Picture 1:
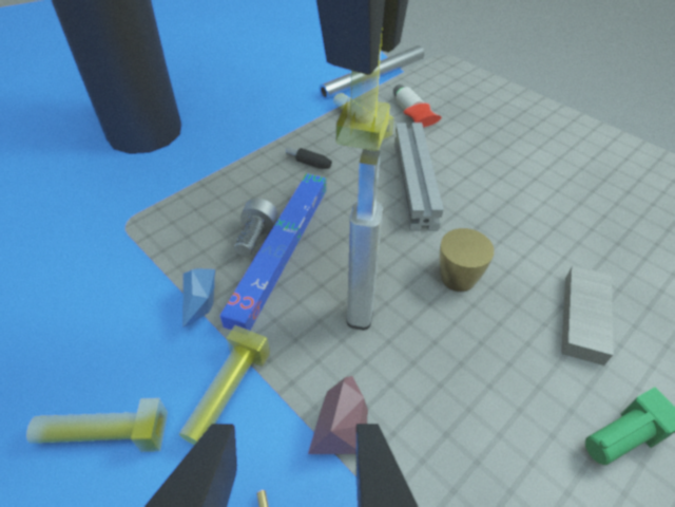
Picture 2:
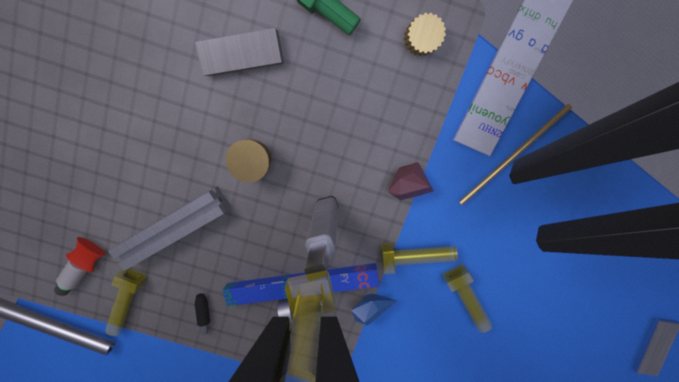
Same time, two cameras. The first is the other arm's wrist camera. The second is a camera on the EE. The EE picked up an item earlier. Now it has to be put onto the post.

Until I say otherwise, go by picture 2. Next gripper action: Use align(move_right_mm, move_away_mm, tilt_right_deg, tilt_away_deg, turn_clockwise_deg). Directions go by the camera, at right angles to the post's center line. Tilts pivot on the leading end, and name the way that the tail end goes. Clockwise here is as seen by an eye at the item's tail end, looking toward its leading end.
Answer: align(0.5, -4.6, -1, 0, -4)
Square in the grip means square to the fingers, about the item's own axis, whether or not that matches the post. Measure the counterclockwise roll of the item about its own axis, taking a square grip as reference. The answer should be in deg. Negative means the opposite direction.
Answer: 12
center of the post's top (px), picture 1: x=369, y=156
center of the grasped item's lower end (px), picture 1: x=362, y=133
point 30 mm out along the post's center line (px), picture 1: x=374, y=90
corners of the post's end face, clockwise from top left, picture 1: x=363, y=147, x=380, y=150, x=377, y=165, x=358, y=163
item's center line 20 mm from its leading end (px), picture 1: x=364, y=88
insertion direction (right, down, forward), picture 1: [-0.01, 0.67, 0.75]
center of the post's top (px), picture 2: x=315, y=272
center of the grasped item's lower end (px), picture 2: x=311, y=289
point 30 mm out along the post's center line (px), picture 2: x=310, y=305
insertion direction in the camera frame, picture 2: [0.02, -0.25, 0.97]
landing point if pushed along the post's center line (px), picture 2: x=313, y=280
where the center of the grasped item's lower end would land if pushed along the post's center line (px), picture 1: x=361, y=151
